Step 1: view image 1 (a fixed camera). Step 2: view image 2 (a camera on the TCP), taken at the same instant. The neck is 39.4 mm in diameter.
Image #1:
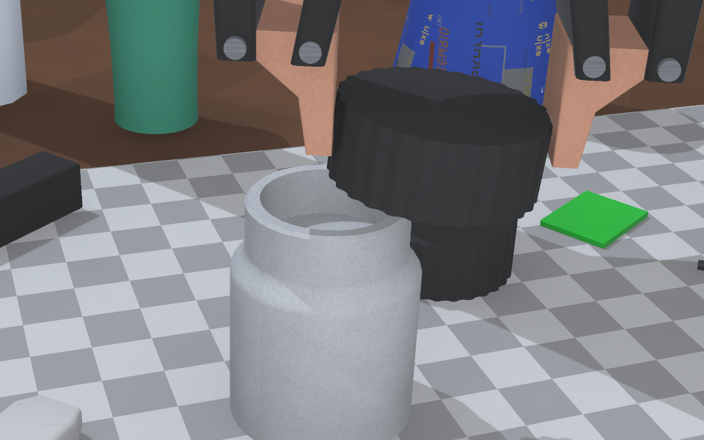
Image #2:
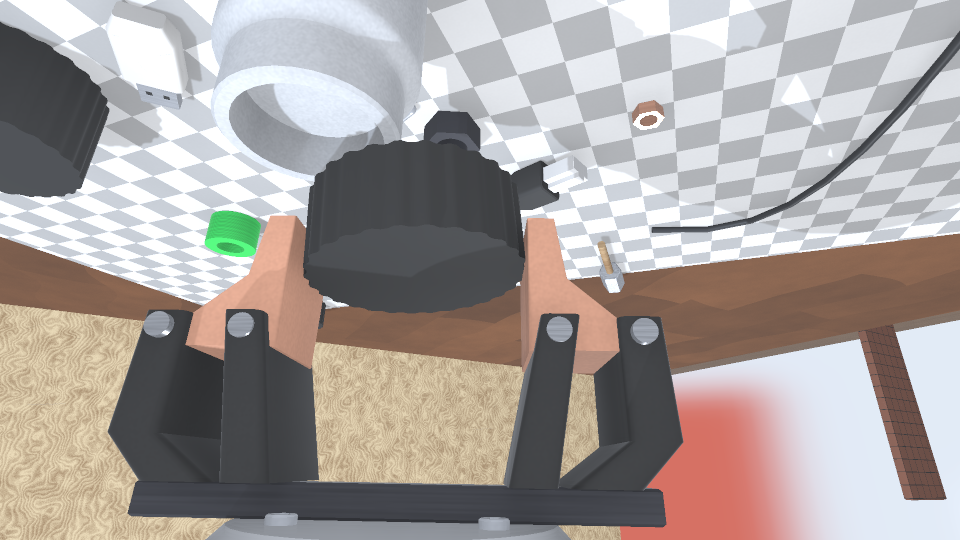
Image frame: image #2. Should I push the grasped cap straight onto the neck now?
Not yet. Swing the grasped cap's rear end 4° left and 3° away from the camera, pivoting on its leading end. Shift the grasped cap 24.9 mm left and 3.6 mm towards the camera. Then guide it straight on.
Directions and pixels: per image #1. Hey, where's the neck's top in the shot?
[328, 198]
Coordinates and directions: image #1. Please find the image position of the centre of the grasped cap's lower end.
[431, 179]
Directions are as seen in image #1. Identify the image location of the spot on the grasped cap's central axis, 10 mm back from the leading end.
[439, 138]
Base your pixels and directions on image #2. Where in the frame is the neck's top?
[309, 136]
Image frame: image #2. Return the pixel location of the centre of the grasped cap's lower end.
[416, 205]
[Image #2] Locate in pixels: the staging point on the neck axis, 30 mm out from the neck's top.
[287, 262]
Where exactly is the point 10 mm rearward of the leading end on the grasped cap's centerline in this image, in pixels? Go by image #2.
[417, 244]
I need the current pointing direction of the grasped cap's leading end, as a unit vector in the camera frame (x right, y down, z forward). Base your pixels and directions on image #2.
[-0.07, -0.91, 0.40]
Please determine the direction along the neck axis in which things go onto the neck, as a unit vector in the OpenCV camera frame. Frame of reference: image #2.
[0.02, -0.93, 0.38]
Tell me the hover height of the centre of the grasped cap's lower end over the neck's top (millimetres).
11.0
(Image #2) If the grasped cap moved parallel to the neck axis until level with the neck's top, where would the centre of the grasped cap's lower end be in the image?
[419, 165]
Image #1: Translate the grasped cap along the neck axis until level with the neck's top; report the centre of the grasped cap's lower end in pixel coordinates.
[428, 223]
